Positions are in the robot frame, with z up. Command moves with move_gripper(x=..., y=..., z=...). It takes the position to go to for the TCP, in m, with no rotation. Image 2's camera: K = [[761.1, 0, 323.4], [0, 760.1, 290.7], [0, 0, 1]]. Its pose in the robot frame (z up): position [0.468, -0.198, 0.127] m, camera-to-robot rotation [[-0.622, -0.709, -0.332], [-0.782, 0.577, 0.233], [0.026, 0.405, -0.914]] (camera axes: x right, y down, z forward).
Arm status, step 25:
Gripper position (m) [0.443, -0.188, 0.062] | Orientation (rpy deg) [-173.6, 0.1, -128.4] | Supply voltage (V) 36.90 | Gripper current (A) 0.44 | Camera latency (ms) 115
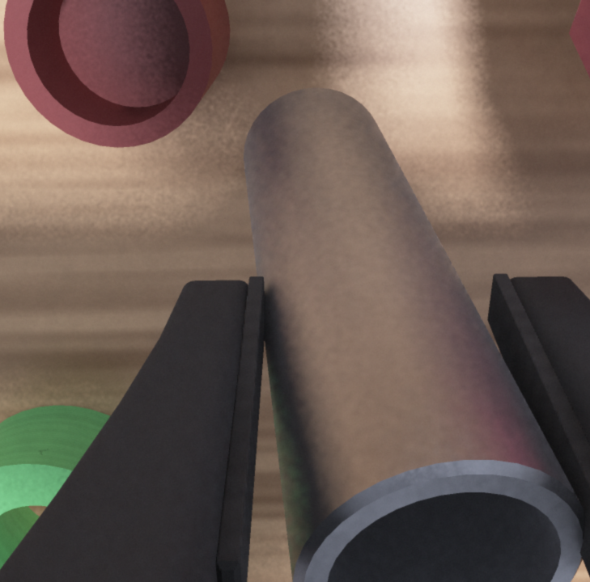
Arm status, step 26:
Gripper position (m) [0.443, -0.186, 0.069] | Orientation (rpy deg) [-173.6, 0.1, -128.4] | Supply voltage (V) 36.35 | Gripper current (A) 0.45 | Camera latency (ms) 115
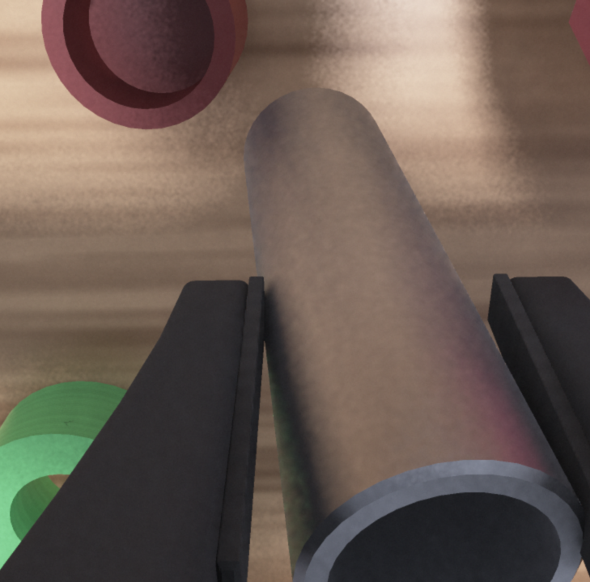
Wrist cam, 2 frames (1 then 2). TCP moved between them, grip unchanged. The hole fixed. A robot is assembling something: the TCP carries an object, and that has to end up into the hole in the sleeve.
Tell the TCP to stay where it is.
move_gripper(x=0.443, y=-0.186, z=0.069)

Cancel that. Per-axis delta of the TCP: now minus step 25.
[0.000, 0.002, 0.007]

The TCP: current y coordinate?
-0.186

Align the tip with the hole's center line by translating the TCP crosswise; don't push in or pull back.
move_gripper(x=0.467, y=-0.177, z=0.069)
